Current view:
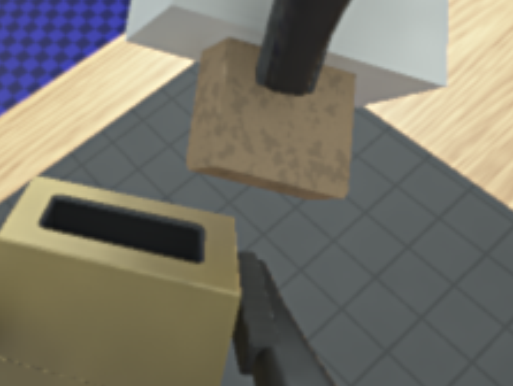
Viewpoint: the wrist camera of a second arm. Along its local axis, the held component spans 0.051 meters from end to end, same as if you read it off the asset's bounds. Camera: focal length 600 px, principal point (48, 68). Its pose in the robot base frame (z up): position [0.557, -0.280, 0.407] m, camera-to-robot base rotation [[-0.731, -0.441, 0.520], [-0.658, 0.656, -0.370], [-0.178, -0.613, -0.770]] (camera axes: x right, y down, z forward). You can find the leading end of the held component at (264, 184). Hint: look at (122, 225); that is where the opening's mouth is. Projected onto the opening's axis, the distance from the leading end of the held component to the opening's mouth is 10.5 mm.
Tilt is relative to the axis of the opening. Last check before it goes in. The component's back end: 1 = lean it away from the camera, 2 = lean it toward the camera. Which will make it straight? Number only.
2

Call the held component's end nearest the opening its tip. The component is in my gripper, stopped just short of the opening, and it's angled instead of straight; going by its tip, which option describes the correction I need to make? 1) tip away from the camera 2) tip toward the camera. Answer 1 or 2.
1

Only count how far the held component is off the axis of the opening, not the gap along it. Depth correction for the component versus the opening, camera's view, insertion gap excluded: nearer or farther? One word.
nearer

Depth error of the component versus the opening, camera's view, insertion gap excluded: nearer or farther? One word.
farther

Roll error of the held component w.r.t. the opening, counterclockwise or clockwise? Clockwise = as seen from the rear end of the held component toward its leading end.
counterclockwise

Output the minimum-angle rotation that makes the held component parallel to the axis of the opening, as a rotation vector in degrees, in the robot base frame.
[-29, -16, -4]

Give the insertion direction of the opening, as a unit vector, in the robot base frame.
[-0.19, 0.58, -0.79]

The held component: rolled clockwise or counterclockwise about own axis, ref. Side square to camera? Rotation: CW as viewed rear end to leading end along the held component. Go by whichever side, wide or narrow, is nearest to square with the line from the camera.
counterclockwise

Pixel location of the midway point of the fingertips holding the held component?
(277, 31)

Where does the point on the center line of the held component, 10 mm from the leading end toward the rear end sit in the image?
(269, 133)

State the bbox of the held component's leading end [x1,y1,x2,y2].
[187, 165, 345, 199]

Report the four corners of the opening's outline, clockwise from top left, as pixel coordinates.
(56, 194), (201, 225), (200, 262), (40, 226)

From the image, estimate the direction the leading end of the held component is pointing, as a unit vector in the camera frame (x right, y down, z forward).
[-0.20, 0.94, -0.27]

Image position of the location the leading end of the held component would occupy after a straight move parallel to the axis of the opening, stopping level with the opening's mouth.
(253, 231)
